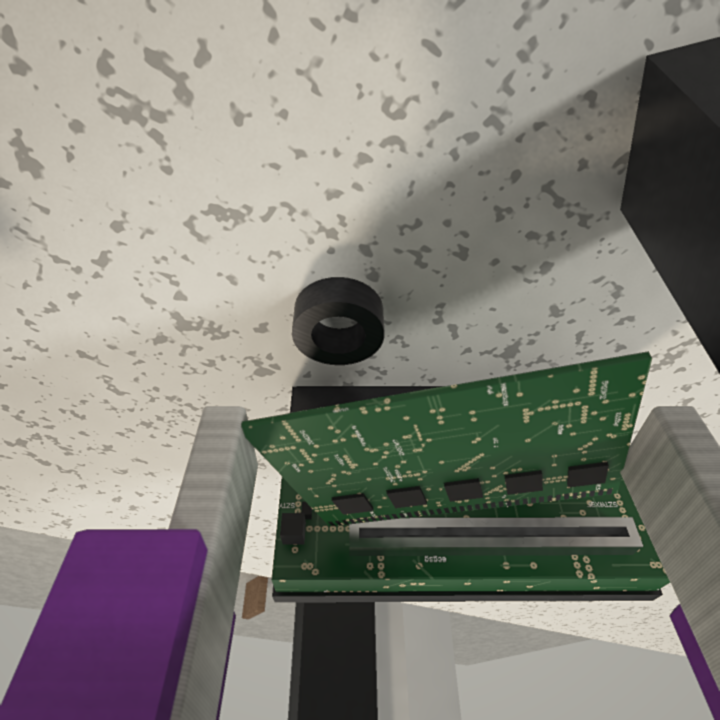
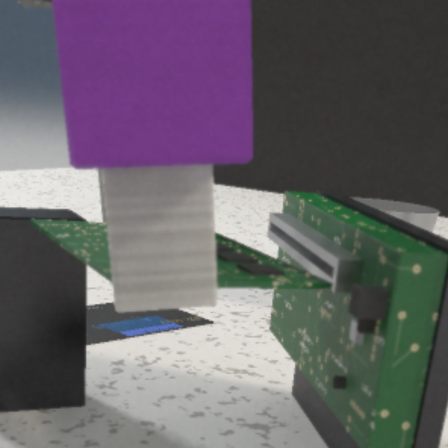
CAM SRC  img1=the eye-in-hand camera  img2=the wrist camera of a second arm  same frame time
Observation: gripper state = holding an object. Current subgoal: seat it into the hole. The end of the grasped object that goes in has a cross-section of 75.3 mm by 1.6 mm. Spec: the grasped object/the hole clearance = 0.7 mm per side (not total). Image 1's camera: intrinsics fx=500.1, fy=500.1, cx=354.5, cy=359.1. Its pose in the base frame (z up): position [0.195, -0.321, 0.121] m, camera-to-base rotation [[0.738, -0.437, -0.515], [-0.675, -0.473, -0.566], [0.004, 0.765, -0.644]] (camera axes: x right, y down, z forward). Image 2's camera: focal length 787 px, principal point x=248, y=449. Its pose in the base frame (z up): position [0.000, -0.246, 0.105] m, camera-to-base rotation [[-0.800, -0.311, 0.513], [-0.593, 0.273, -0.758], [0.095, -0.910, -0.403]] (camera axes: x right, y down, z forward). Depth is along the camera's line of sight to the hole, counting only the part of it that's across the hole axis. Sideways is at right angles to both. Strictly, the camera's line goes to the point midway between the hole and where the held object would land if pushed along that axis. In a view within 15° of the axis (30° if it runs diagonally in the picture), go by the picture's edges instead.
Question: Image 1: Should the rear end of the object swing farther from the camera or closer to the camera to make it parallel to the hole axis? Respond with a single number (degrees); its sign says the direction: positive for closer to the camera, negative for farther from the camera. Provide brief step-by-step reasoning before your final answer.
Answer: Leading end at x=463, y=508
50 mm back along its center line: x=430, y=411
If it were straight, that would be at x=508, y=398
The difference has a component of 37.6 px closer to the camera
At about 4.25 px/mm, that's 37.6 / 4.25 = 8.8 mm
Its rear end leans asin(8.8 / 50) = 10° that way, so its leading end points farther from the camera
Final answer: -10

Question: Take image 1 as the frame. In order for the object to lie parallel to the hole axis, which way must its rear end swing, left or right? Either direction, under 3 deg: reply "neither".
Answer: Right

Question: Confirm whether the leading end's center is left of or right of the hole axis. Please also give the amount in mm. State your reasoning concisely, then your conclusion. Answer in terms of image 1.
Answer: Leading end at x=463, y=508, hole at x=493, y=532
Gap along the axis ≈ 13.3 mm
Pushed straight in, it lands at x=456, y=528
Its miss has a component of 35.7 px left
Scale that way ≈ 3.74 px/mm
Offset = 35.7 / 3.74 = 9.5 mm
Final answer: Left, 9.5 mm
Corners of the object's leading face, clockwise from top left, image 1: x=335, y=520, x=608, y=488, x=610, y=494, x=335, y=526
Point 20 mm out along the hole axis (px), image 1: x=510, y=502
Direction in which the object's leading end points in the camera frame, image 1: [0.29, 0.60, 0.75]
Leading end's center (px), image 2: x=260, y=254
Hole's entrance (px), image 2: x=297, y=246
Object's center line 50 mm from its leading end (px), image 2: x=92, y=248
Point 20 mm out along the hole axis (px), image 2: x=232, y=241
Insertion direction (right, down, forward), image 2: [0.98, 0.01, 0.21]
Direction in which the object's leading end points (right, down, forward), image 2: [0.88, -0.09, 0.47]
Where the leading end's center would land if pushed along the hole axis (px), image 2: x=305, y=257
